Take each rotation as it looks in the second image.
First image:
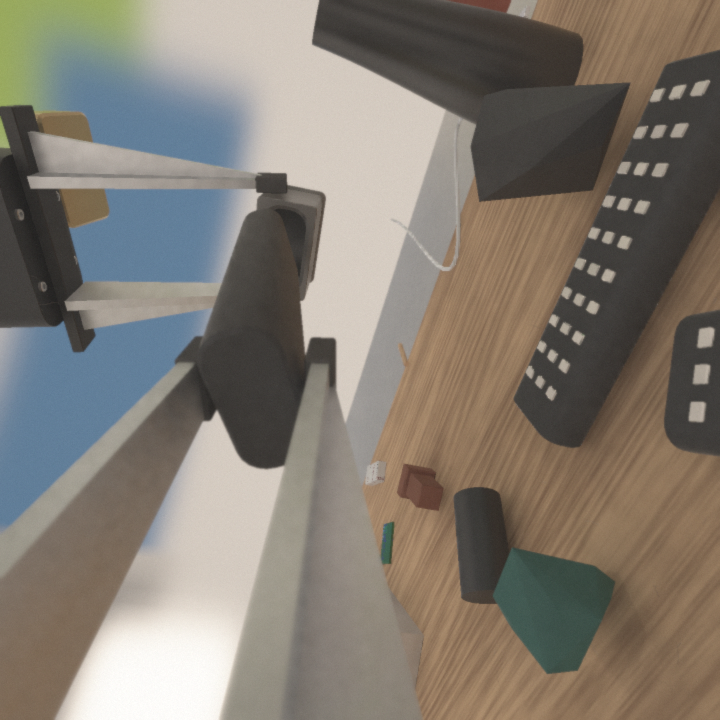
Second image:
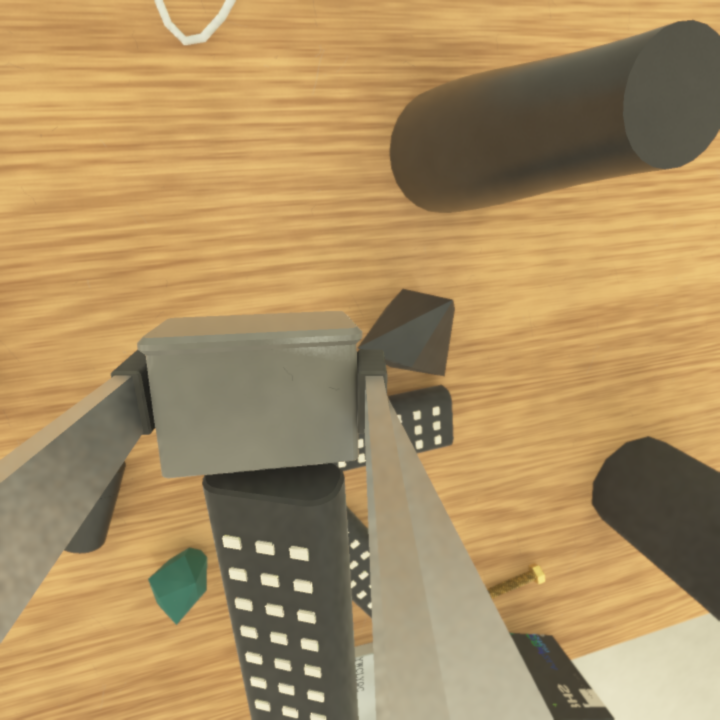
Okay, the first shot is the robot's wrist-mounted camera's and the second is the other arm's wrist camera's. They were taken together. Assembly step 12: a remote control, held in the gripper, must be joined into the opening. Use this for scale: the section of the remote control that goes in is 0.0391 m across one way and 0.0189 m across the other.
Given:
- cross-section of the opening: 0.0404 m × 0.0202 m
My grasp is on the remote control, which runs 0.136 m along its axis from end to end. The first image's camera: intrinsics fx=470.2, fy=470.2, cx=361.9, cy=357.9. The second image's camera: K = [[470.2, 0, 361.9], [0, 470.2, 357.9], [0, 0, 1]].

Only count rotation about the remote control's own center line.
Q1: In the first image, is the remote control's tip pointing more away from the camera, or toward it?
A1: away

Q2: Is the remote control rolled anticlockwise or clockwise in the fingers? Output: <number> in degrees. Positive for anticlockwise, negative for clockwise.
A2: -13
